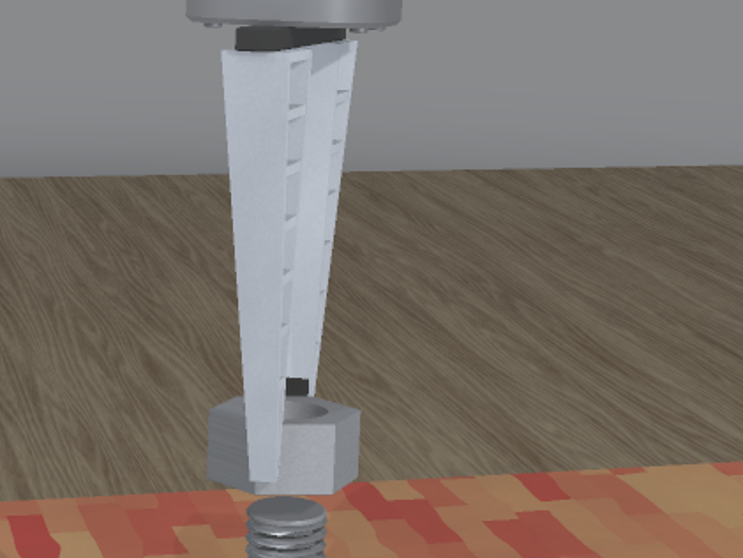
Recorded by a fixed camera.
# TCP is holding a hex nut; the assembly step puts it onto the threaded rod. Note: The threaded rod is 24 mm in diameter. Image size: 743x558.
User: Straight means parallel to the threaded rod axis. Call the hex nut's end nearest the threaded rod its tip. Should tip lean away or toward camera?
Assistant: away
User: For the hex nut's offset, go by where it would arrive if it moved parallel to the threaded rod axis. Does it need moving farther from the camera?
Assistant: No.
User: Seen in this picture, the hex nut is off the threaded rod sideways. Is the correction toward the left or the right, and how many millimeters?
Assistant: Toward the right, 1.5 mm
